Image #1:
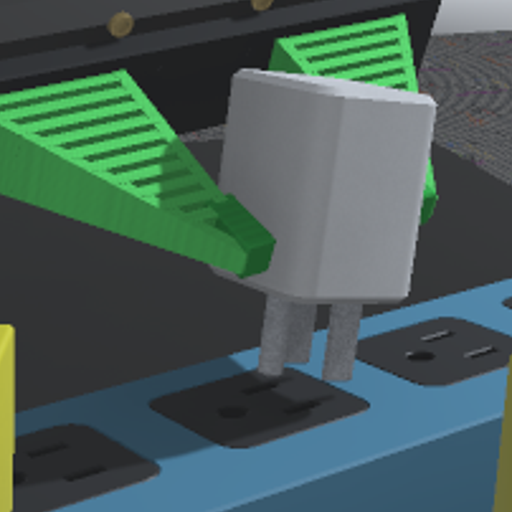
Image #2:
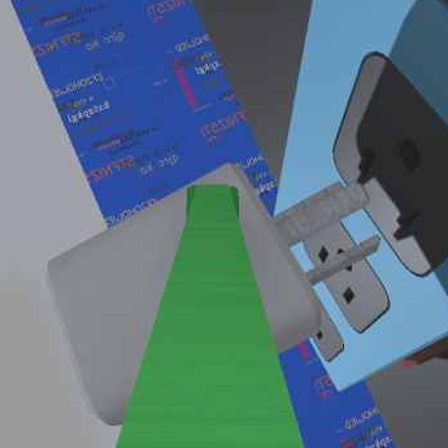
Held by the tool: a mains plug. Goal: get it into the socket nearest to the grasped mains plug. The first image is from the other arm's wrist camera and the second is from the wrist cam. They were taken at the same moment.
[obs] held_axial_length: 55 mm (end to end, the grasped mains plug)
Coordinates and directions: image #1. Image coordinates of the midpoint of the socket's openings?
[258, 404]

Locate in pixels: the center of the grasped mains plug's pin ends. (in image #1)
[293, 372]

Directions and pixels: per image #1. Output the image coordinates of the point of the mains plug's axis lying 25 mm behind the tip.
[312, 242]

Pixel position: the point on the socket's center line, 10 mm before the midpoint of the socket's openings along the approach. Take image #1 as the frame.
[257, 353]

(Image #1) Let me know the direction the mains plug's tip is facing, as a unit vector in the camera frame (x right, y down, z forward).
[-0.13, 0.98, 0.13]

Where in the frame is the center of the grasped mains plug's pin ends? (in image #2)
[361, 204]

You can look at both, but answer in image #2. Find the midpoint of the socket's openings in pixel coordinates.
[395, 173]

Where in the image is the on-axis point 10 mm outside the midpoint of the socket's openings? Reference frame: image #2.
[345, 196]

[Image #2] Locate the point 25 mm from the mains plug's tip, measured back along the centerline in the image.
[241, 269]

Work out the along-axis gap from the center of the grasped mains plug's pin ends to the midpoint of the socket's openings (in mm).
4.3

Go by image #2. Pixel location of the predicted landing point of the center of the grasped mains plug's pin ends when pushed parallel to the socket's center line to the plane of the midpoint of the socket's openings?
[380, 195]

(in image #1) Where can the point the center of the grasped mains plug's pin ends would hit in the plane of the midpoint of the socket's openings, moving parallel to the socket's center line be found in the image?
[294, 394]

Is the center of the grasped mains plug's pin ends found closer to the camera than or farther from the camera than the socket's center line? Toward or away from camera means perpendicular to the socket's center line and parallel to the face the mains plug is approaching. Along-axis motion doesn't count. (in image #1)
farther

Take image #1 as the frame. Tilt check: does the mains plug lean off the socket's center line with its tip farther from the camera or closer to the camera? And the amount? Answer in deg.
7° closer

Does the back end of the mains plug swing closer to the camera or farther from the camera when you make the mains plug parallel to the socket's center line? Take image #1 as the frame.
closer

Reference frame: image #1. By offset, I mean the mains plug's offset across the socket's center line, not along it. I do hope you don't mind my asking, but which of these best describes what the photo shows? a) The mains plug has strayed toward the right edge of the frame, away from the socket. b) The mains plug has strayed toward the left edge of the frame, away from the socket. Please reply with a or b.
a

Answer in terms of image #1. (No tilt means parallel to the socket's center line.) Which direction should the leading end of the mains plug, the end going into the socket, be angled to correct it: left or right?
right

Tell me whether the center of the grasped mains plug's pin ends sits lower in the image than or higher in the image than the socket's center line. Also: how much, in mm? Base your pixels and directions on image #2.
2.4 mm lower

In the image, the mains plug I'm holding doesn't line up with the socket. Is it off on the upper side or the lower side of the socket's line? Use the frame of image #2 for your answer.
lower
